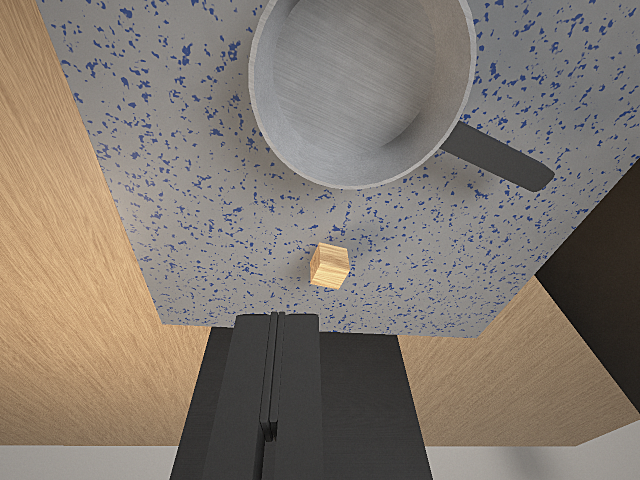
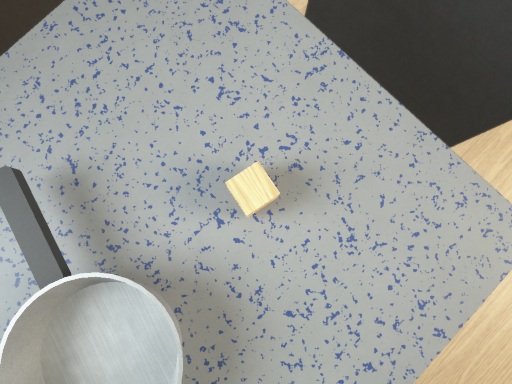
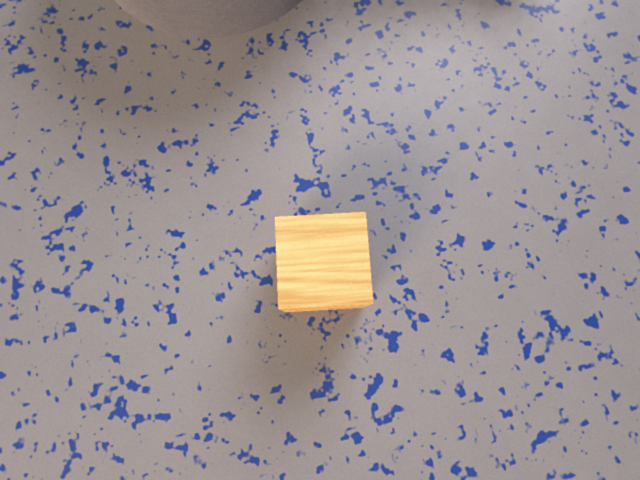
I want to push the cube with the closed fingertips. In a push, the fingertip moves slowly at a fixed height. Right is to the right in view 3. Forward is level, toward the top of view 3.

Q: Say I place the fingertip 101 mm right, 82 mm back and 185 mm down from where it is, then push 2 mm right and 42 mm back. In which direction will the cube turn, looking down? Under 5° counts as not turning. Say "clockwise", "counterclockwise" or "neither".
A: clockwise
